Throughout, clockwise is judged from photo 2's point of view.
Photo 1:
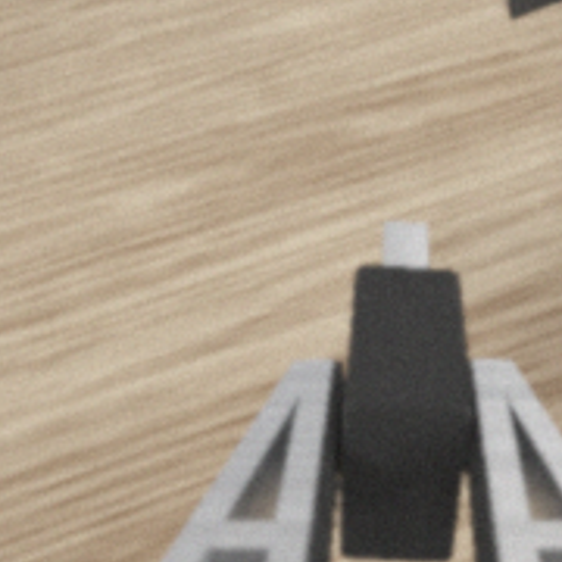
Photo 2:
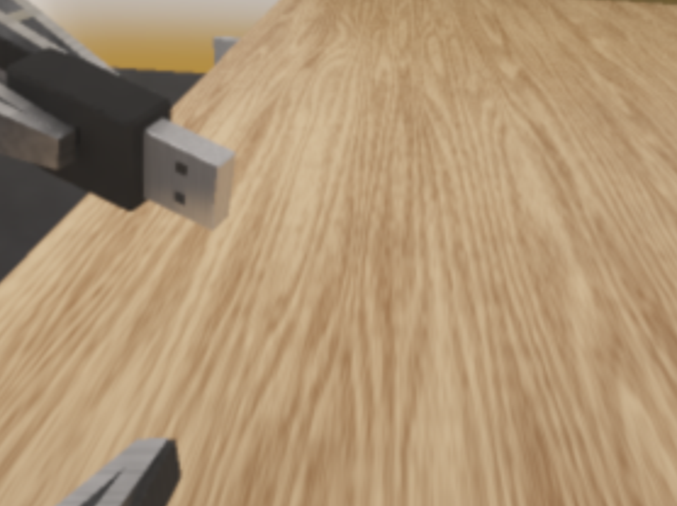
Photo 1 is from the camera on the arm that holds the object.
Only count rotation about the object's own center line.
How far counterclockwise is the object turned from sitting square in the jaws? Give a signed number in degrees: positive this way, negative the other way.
+4
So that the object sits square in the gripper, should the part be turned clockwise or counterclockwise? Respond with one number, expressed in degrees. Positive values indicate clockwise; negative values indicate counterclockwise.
+4
